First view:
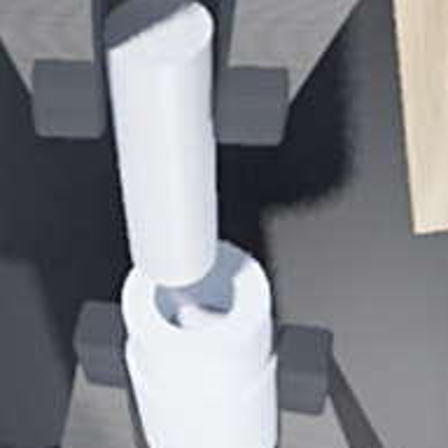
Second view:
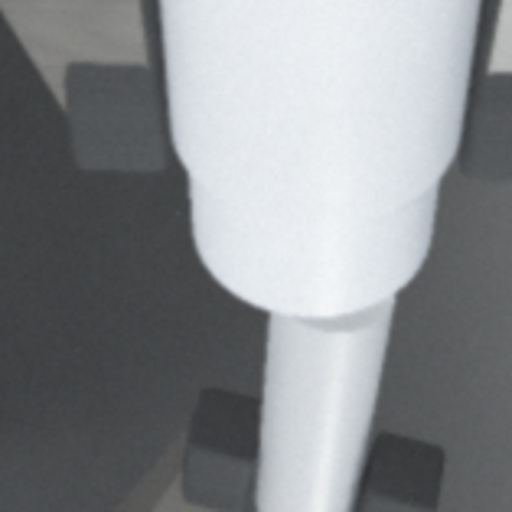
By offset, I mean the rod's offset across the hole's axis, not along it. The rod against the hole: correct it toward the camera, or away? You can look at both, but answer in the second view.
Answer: toward the camera
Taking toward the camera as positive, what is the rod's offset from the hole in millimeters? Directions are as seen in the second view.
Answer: -0.8 mm
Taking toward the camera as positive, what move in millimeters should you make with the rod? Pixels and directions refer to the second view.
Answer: 0.8 mm
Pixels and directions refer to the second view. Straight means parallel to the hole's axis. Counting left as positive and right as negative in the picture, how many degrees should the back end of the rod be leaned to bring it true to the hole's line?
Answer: -3°
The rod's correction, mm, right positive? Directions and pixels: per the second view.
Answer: -2.9 mm
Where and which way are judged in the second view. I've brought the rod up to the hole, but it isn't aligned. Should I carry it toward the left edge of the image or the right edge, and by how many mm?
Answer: The left edge, 2.9 mm
